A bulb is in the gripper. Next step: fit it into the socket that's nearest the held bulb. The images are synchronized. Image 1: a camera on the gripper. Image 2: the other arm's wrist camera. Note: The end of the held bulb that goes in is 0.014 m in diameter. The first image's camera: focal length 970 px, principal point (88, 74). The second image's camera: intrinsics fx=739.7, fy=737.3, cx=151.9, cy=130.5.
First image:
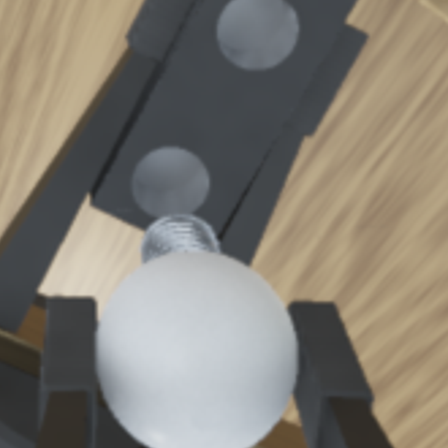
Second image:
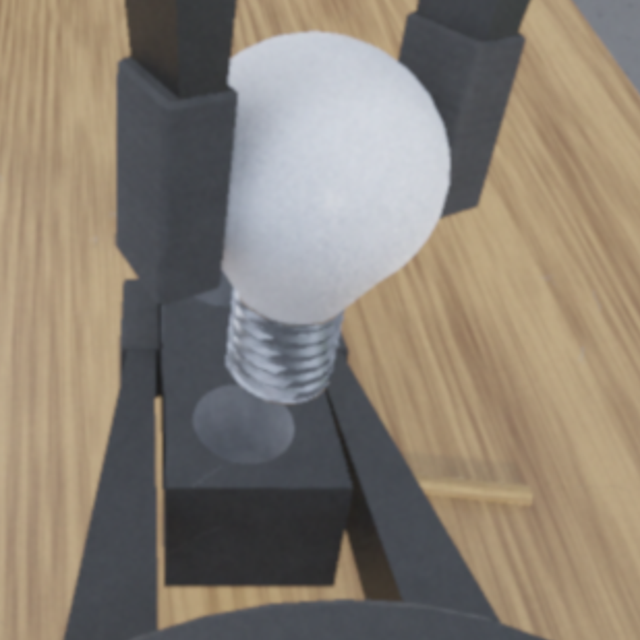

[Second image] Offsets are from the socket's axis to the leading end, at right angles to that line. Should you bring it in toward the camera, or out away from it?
Out away from it
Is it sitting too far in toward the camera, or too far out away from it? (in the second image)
Too far in toward the camera
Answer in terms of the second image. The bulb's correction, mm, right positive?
-4 mm
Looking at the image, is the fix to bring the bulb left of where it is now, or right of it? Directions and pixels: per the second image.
The fix is to bring it left.
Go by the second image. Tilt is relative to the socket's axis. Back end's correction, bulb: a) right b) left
b
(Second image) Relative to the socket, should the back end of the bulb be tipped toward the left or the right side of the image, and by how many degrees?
Toward the left side, 2 degrees
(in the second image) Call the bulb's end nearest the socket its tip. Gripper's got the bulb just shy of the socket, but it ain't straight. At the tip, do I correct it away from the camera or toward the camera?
Toward
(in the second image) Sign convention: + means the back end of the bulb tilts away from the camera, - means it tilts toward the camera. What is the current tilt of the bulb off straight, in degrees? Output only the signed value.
-2
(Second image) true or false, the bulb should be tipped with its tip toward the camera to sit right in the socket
true
